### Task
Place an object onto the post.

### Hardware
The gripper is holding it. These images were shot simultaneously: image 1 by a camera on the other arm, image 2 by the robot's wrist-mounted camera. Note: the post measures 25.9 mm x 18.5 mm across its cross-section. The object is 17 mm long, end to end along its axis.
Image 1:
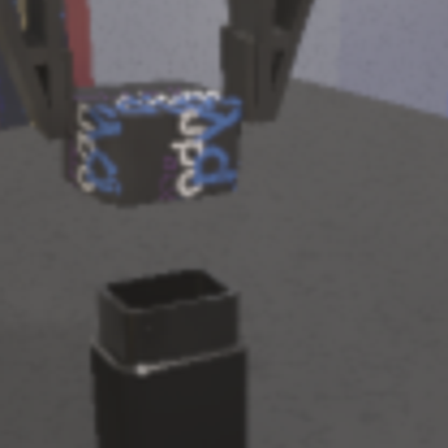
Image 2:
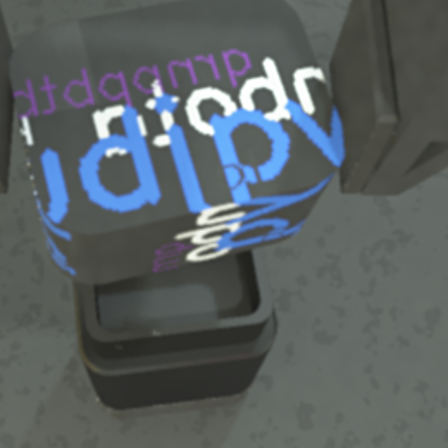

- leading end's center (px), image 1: (150, 183)
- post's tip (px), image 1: (167, 288)
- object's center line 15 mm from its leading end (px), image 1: (152, 105)
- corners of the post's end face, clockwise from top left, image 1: (91, 284), (203, 264), (243, 292), (127, 314)
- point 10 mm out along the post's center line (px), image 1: (165, 241)
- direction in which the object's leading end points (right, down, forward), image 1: [-0.08, 0.85, 0.52]
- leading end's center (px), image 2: (165, 172)
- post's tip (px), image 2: (173, 268)
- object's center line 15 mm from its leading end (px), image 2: (175, 110)
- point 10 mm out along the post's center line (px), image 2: (174, 243)
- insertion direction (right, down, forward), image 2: [0.00, 0.38, 0.92]
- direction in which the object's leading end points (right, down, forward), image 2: [-0.06, 0.37, 0.93]
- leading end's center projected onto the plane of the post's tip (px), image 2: (164, 234)
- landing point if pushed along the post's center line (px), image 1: (154, 280)
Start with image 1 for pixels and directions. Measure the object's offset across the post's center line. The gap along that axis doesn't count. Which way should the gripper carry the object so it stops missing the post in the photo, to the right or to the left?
It should carry it to the right.
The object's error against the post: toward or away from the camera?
Away
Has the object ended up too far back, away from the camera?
Yes
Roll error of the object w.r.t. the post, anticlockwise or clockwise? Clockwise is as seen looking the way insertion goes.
anticlockwise
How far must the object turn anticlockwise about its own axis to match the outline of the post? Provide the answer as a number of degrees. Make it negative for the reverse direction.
-7.5
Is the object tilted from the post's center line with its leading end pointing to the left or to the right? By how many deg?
left, 3.6°
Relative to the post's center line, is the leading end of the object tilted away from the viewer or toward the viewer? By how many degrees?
toward, 0.1°
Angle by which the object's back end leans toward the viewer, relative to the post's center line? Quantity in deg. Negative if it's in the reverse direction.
-0.1
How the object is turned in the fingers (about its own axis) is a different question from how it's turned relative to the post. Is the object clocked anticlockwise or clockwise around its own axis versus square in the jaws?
anticlockwise
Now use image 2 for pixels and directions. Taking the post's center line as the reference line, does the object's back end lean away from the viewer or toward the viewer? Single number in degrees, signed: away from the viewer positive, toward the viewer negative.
-0.9
